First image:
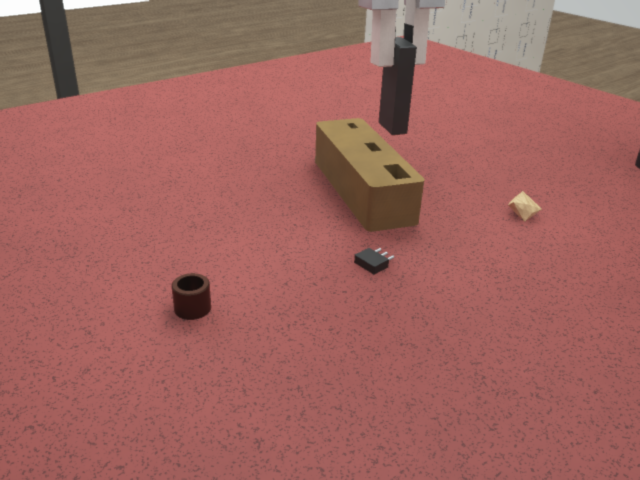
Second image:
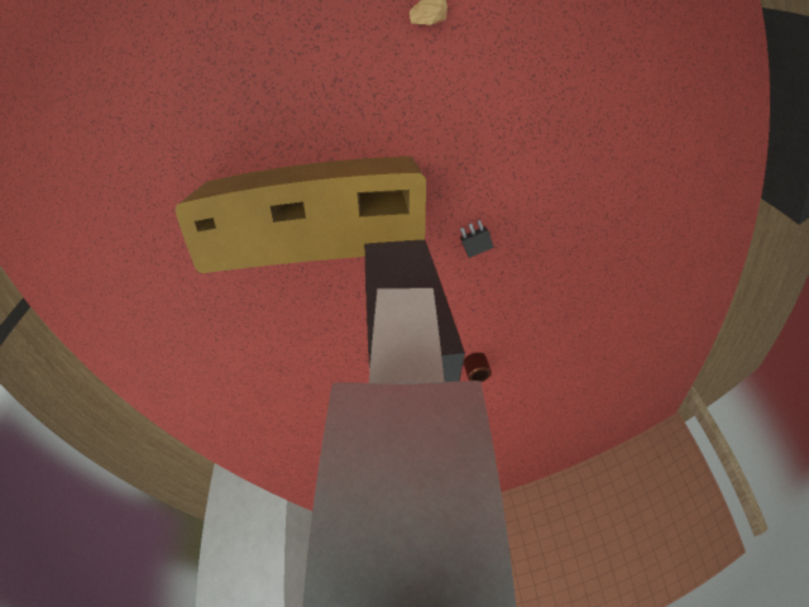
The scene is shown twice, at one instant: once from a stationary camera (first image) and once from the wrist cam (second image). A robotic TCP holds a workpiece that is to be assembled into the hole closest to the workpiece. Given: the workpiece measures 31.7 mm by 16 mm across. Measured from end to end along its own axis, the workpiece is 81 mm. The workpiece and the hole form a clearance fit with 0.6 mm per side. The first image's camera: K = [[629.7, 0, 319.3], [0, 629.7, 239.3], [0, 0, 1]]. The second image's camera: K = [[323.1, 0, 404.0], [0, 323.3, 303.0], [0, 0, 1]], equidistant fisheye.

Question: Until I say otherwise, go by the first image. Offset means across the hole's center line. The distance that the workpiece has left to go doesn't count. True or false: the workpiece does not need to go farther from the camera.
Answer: False

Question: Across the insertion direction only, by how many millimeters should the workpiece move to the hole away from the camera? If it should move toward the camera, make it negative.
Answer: +7.7 mm

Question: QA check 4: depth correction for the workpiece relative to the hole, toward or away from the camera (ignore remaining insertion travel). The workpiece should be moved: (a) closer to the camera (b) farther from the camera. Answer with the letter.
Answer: b

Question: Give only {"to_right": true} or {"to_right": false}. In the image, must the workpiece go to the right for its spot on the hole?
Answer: {"to_right": true}

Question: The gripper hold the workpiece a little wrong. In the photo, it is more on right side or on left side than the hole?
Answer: Left side

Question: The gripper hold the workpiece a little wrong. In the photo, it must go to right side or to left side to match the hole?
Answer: Right side
